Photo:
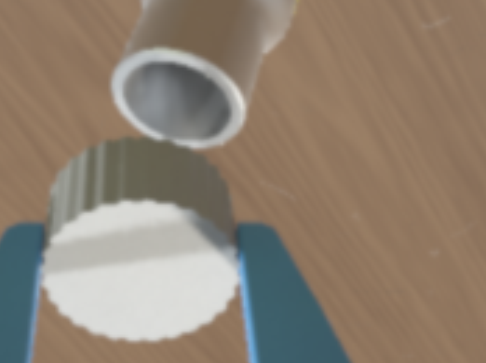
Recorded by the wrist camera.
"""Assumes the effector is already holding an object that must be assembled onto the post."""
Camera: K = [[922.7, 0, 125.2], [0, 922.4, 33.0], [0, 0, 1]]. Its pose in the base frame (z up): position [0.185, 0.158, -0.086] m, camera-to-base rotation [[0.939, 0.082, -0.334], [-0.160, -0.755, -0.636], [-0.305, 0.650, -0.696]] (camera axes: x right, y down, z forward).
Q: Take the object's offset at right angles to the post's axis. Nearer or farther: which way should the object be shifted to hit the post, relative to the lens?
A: Nearer

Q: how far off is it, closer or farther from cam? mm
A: farther, 2 mm

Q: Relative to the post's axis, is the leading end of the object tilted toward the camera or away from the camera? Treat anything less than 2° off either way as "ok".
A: away

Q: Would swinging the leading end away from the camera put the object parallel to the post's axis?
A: no

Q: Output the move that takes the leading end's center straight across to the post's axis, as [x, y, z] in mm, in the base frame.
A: [0.3, 2.2, 0.0]

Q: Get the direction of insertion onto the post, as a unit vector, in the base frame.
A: [0.00, 0.00, -1.00]

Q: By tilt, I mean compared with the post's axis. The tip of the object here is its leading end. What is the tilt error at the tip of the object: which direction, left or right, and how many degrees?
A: Left, 14.2°

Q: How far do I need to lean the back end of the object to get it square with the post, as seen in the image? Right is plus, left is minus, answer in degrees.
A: -14.2°

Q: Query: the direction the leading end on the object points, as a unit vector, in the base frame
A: [-0.32, -0.14, -0.94]

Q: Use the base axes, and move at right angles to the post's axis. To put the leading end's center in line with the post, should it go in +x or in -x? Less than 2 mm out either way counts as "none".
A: none

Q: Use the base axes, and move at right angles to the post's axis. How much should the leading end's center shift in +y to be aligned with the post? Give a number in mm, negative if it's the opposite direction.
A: 2
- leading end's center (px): [140, 207]
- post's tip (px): [176, 102]
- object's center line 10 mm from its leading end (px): [140, 254]
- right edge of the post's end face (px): [238, 126]
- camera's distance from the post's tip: 15.6 cm
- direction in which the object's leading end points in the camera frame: [0.01, -0.53, 0.85]
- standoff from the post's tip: 21 mm
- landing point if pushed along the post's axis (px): [176, 111]
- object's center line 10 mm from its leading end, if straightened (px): [120, 260]
